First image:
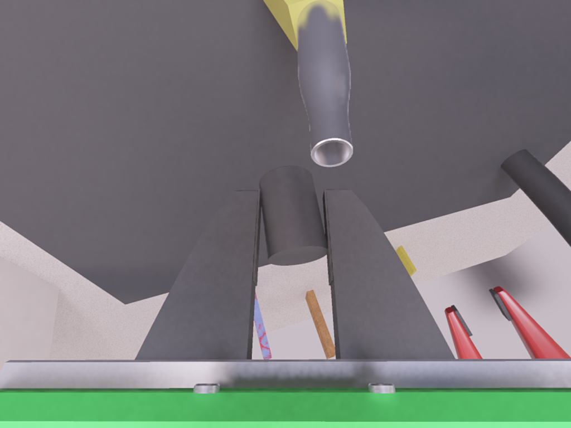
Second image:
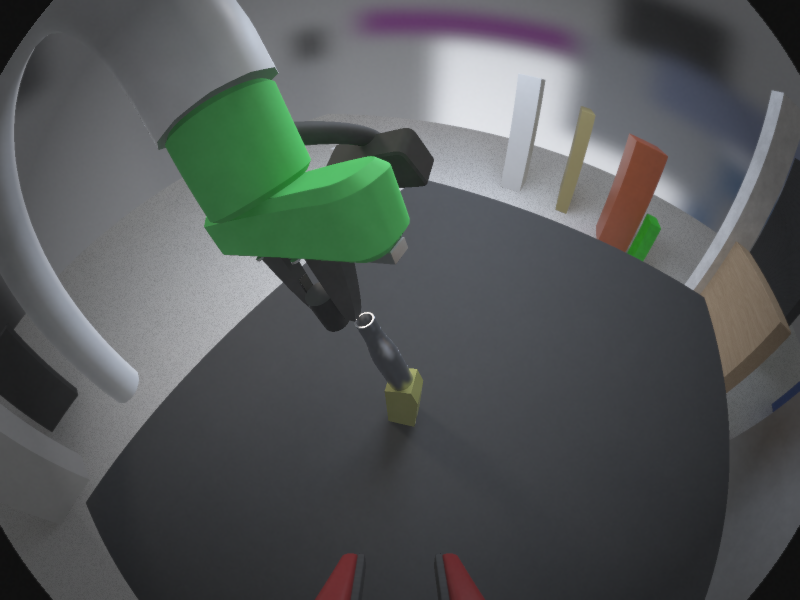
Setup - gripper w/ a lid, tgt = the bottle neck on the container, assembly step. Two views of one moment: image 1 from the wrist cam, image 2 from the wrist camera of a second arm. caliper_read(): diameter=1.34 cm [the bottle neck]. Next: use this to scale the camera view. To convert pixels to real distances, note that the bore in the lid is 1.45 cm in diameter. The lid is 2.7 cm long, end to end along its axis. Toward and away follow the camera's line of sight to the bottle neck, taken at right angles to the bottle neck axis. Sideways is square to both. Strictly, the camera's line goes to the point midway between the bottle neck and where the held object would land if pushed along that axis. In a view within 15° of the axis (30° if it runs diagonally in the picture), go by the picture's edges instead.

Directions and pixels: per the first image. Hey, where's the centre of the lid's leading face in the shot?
(285, 181)

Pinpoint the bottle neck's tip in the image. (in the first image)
(331, 154)

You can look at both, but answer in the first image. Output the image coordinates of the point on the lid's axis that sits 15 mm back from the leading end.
(292, 221)

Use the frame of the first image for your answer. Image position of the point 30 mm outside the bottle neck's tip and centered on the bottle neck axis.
(340, 240)

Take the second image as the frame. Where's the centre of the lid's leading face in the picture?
(336, 319)

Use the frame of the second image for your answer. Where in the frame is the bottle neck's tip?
(364, 319)

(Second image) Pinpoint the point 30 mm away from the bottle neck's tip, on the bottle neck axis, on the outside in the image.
(343, 284)

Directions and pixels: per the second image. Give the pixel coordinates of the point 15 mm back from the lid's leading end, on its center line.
(327, 305)

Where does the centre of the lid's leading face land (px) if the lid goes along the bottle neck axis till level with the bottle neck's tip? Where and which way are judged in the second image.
(340, 324)

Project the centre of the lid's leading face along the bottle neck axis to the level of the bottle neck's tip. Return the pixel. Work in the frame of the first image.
(285, 170)

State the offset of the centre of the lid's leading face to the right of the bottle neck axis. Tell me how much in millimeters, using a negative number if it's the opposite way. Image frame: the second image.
-14

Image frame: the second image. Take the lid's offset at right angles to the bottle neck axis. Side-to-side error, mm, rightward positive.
-14 mm

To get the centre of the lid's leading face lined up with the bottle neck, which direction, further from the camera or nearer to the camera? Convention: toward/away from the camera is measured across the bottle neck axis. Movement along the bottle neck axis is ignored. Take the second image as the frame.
Nearer

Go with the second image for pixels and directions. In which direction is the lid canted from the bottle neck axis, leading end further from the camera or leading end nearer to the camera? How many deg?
9.2° further

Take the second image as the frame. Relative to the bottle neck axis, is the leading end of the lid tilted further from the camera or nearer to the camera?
Further
